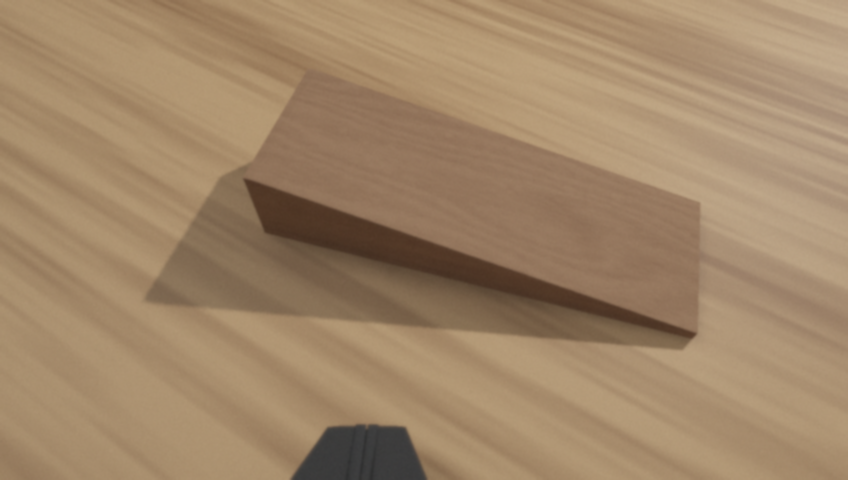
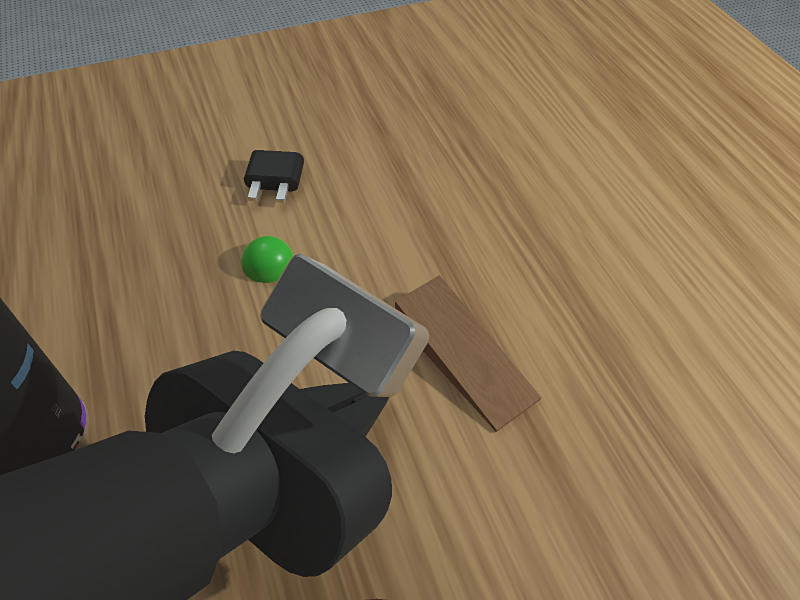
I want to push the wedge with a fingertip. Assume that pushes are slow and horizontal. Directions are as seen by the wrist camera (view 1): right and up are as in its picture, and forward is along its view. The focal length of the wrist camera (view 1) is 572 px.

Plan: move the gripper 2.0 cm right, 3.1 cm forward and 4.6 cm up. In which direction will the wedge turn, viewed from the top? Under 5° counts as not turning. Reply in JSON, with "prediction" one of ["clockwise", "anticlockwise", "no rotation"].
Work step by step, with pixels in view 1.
The push goes from (367, 438) to (461, 203).
In view 1, it goes mostly up.
The center of mass is at (434, 191).
The push's line passes right of the center of mass.
Pushing up, right of the center of mass, turns it counterclockwise.
Answer: {"prediction": "anticlockwise"}

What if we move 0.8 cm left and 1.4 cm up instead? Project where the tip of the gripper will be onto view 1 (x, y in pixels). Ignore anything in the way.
(326, 362)

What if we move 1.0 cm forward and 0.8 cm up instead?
(372, 383)

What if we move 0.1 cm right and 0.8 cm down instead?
(375, 479)
